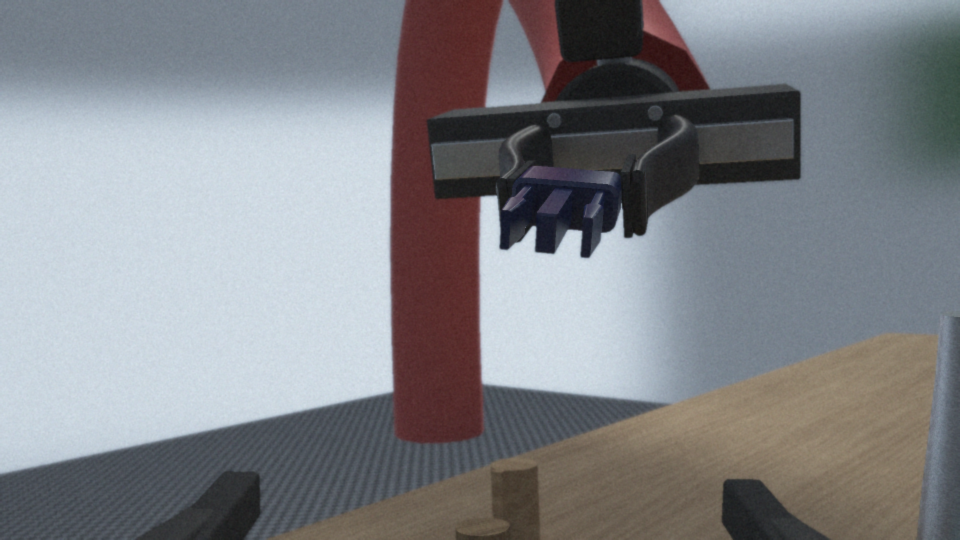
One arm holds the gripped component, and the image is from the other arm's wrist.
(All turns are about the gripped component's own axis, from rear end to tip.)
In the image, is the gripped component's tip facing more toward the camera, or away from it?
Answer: toward
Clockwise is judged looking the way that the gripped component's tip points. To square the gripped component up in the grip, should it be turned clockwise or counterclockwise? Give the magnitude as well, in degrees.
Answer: 8 deg clockwise
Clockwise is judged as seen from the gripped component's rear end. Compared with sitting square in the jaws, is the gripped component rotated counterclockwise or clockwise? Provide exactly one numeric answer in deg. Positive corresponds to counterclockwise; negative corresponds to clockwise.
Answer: 8
